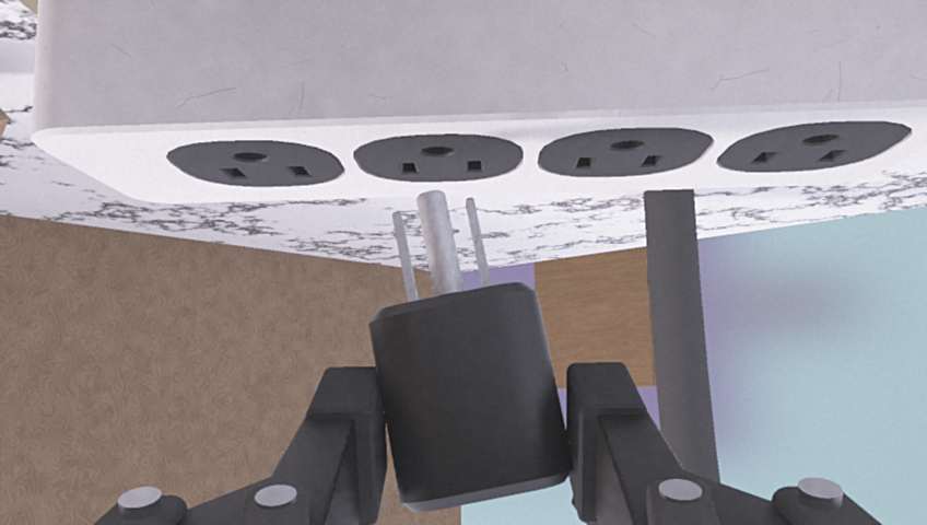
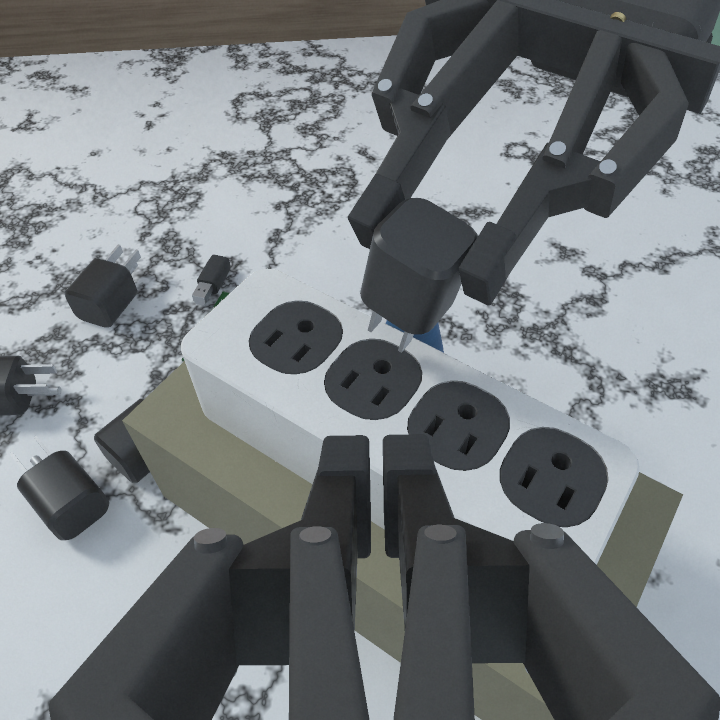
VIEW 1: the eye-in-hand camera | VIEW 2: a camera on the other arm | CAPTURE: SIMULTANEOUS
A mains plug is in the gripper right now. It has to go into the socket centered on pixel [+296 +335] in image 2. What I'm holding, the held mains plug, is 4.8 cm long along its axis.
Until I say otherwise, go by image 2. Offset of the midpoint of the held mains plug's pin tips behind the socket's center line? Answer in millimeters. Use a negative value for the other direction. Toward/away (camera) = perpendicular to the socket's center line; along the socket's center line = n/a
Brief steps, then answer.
Image 2: tip at (397, 327), socket at (296, 335)
Image 1: tip at (431, 201), socket at (259, 166)
Let g be the gap along the axis, d the offset away from image 2's camera, and s the offset to the right in image 2
s ≈ 36.3 mm
In image 2 it looks -1.5 mm out along the axis: 0.64 g + 0.76 d - 0.09 s = -1.5
In image 1 it looks 4.8 mm out along the axis: 0.97 g - 0.16 d - 0.2 s = 4.8
Solving: g = 11.3 mm, d = -7.2 mm
Final answer: -7.2

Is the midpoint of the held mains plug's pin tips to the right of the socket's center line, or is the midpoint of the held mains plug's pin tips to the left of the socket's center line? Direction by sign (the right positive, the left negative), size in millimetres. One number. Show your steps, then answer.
Tip at (397, 327), socket at (296, 335)
Gap along the axis ≈ 11.3 mm
Pushed straight in, it lands at (396, 347)
Its miss has a component of 99.6 px to the right
Scale that way ≈ 2.74 px/mm
Offset = 99.6 / 2.74 = 36.4 mm
Final answer: 36.4

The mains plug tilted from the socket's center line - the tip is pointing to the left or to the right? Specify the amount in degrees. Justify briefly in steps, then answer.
Tip at (397, 327)
30 mm back along its center line: (415, 272)
If it were straight, that would be at (400, 265)
The difference has a component of 13.5 px to the right
At about 3.2 px/mm, that's 13.5 / 3.2 = 4.2 mm
Its back end leans asin(4.2 / 30) = 8° that way, so its tip points to the left
Final answer: 8 degrees left

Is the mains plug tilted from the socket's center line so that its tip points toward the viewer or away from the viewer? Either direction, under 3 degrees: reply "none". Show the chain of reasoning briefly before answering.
Tip at (397, 327)
30 mm back along its center line: (415, 272)
If it were straight, that would be at (400, 265)
The difference has a component of 6.9 px toward the viewer
At about 2.3 px/mm, that's 6.9 / 2.3 = 3.0 mm
Its back end leans asin(3.0 / 30) = 6° that way, so its tip points away from the viewer
Final answer: away

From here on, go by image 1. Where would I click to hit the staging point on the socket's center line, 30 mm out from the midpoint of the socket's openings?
(257, 325)

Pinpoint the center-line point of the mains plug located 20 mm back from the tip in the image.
(454, 319)

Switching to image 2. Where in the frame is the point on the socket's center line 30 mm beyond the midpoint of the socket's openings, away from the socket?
(288, 278)

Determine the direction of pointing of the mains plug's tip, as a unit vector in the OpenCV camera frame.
[-0.14, 0.52, 0.84]

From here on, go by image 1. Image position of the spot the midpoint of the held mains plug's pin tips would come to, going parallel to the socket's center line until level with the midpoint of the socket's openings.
(430, 135)
